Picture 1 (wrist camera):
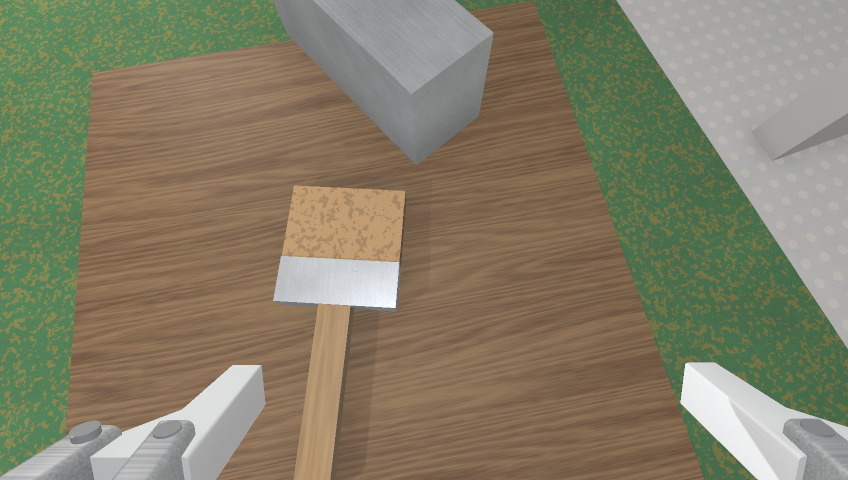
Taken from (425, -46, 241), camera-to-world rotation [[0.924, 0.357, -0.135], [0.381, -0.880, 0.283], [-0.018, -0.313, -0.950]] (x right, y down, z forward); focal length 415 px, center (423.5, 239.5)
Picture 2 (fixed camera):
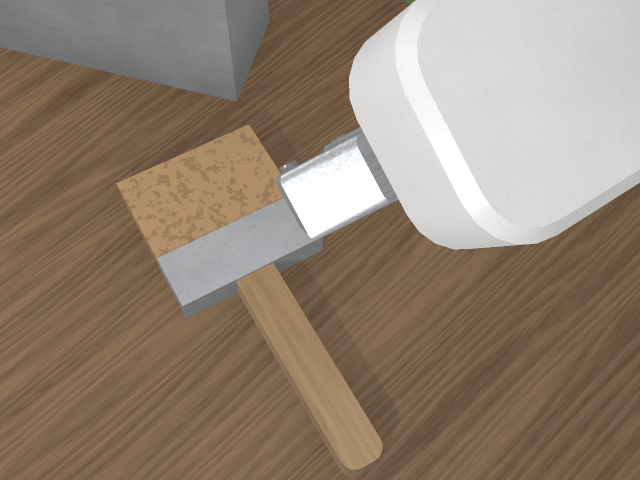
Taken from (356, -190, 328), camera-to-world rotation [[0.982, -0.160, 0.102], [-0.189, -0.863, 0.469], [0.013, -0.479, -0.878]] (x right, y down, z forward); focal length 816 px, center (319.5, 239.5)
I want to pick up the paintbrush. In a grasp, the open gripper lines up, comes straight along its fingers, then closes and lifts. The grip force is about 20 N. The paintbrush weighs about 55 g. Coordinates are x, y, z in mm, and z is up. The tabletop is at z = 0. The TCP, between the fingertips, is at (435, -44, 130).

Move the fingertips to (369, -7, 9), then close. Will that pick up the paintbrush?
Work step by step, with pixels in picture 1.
Open fingertips: (275, 272) and (458, 270)
Their height above the table: 9 mm
Way in: clear.
The fingers overlap it by 8 mm from their tips.
Width at the pads: 68 mm
Once gripped, the pads press on it head-on.
Weight: about 55 g
Center of mass: (338, 290)
The pads can hold that.
Answer: Yes.
